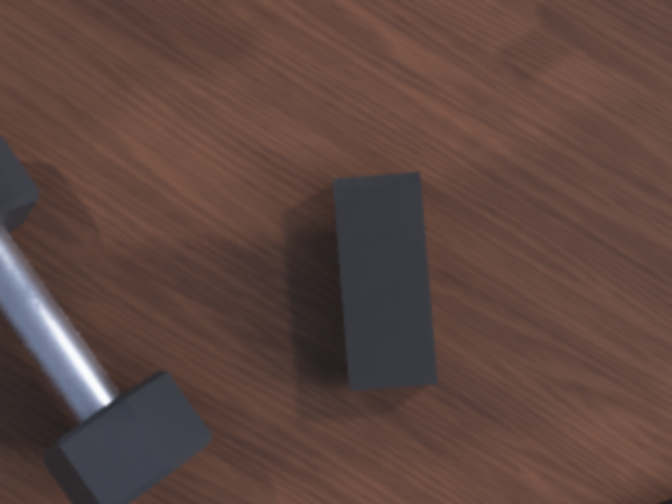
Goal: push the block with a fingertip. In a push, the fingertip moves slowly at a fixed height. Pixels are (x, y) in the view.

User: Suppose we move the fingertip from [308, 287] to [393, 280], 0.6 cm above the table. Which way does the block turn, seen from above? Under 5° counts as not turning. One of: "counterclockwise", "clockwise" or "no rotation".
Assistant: no rotation
